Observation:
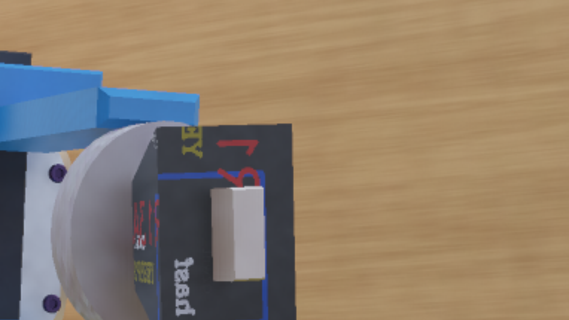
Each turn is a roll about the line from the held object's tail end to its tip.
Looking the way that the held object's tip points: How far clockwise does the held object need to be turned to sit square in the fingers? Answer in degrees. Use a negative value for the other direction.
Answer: -5
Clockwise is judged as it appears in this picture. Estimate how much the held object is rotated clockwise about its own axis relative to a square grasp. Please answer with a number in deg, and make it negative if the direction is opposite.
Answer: -5
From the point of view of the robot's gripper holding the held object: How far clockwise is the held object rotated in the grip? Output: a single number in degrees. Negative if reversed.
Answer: 5
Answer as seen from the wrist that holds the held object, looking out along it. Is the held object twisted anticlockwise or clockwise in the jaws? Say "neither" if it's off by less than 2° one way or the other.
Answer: Clockwise
